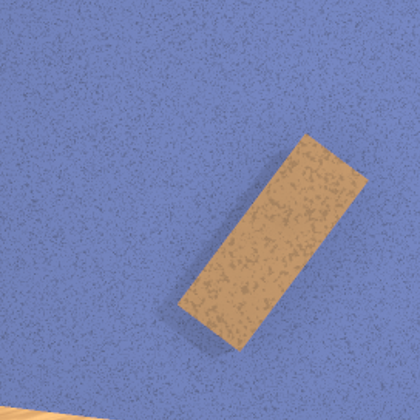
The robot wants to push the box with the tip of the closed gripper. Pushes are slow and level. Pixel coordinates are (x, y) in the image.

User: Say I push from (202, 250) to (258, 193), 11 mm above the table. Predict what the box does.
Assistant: It slides along with almost no turn.
